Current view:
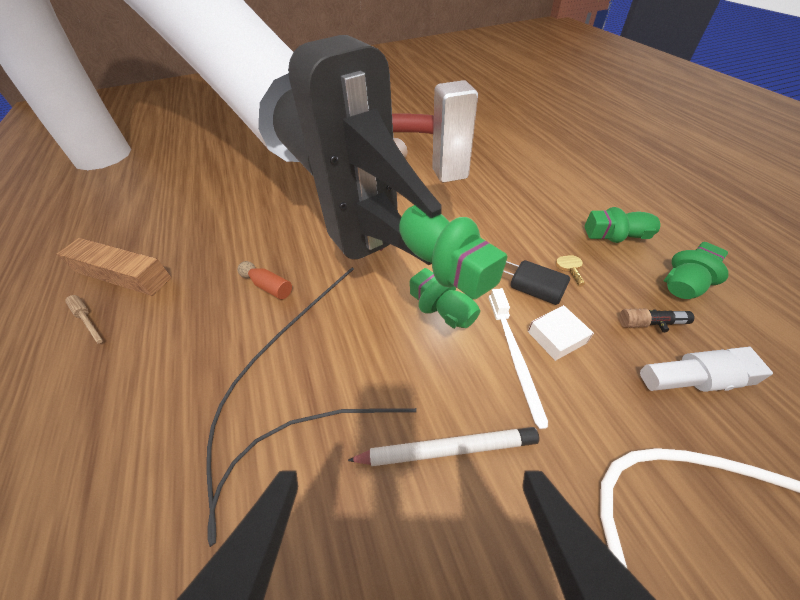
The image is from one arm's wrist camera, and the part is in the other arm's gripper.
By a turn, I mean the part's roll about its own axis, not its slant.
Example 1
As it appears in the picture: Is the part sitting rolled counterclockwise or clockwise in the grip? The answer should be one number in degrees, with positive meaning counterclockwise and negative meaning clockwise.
-5.5
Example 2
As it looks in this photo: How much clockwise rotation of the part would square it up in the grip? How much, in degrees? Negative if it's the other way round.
-5.5
